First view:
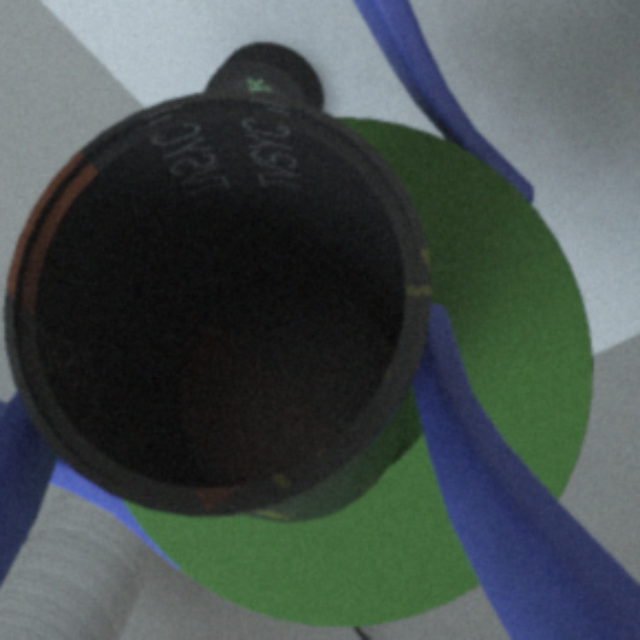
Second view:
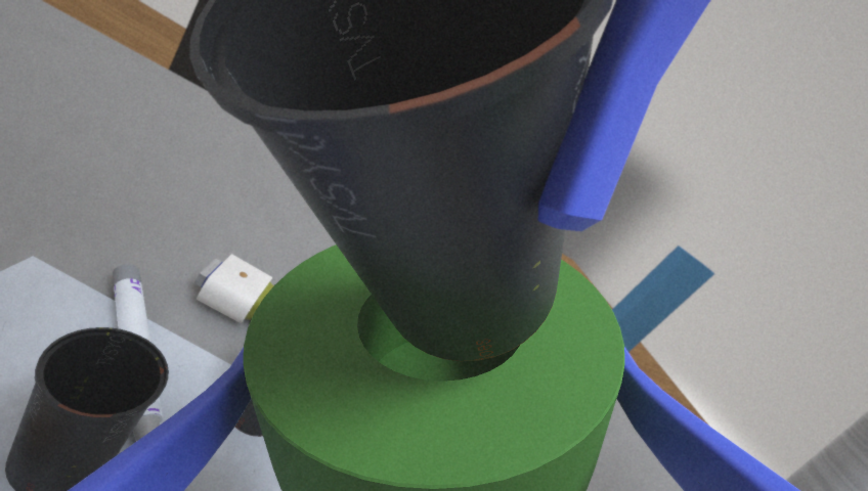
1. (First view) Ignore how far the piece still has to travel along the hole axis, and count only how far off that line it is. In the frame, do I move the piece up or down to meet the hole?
up
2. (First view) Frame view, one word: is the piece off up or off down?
down
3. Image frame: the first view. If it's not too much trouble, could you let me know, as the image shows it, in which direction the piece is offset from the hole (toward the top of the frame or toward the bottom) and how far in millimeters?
Toward the bottom of the frame, 0.7 mm
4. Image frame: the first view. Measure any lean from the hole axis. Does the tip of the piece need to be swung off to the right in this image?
No.
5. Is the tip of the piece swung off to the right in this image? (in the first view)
Yes.
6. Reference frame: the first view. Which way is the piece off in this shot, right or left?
It's off to the left.
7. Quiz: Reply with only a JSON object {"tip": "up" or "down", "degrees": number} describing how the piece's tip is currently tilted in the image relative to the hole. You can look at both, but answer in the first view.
{"tip": "down", "degrees": 24.3}
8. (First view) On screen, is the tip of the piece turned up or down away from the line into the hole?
down
